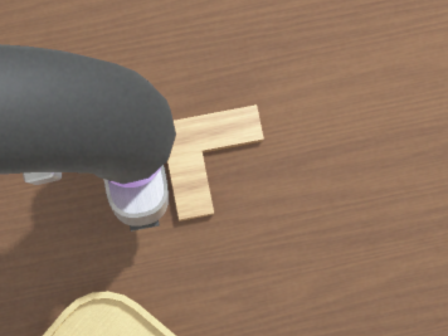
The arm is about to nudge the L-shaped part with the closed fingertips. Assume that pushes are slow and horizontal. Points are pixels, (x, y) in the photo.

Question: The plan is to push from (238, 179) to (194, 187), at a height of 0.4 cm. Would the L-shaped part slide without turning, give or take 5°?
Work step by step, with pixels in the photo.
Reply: In the photo, it goes mostly left.
The center of mass is at (203, 153).
The push's line passes below the center of mass.
Pushing left, below the center of mass, turns it clockwise.
Answer: No
